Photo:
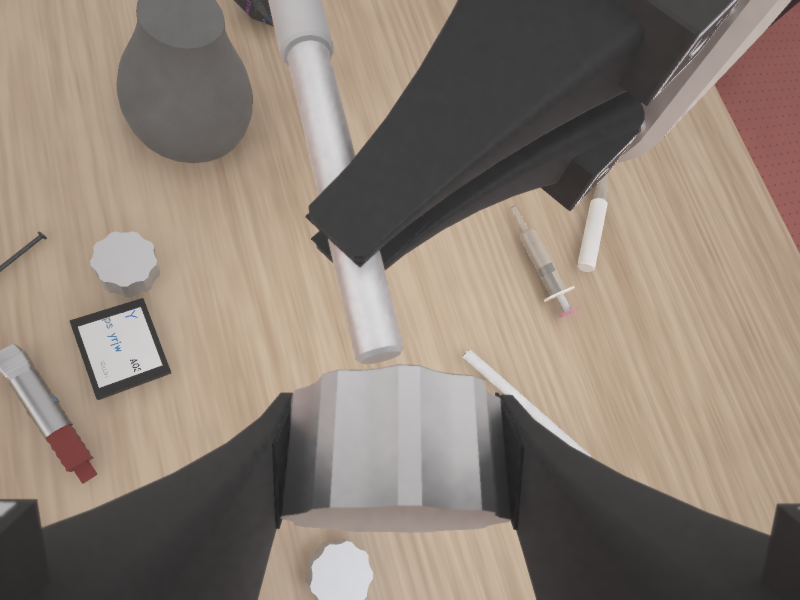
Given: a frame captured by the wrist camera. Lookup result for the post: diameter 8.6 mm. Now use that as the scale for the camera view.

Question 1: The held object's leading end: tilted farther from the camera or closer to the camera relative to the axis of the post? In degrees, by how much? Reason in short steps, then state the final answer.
If it were straight, the held object would be seen about 83° from end-on
It's seen about 72° from end-on
Its back end leans 83 - 72 = 11° closer to the camera, so its leading end points farther from the camera
=> Farther, 11°

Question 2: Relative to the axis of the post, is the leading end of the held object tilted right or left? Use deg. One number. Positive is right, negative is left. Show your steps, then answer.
Leading end at (396, 401)
10 mm back along its center line: (395, 462)
If it were straight, that would be at (410, 462)
The difference has a component of 14.7 px left
At about 6.3 px/mm, that's 14.7 / 6.3 = 2.3 mm
Its back end leans asin(2.3 / 10) = 13° that way, so its leading end points right
=> 13

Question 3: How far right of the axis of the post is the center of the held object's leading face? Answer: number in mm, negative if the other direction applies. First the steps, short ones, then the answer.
Leading end at (396, 401), post at (380, 357)
Gap along the axis ≈ 7.5 mm
Pushed straight on, it lands at (385, 358)
Its miss has a component of 4.6 px right
Scale that way ≈ 5.91 px/mm
Offset = 4.6 / 5.91 = 0.8 mm
=> 0.8

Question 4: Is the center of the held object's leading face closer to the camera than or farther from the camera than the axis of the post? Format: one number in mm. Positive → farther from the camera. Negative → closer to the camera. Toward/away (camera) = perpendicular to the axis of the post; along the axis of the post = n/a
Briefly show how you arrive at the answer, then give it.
Leading end at (396, 401), post at (380, 357)
Gap along the axis ≈ 7.5 mm
Pushed straight on, it lands at (385, 358)
Its miss has a component of 1.3 px farther from the camera
Scale that way ≈ 1.22 px/mm
Offset = 1.3 / 1.22 = 1.1 mm
=> 1.1
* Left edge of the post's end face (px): (360, 362)
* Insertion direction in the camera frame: [-0.24, -0.92, 0.30]
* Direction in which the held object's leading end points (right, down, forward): [0.00, -0.88, 0.47]
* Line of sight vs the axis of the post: 78°
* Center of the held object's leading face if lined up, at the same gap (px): (391, 401)
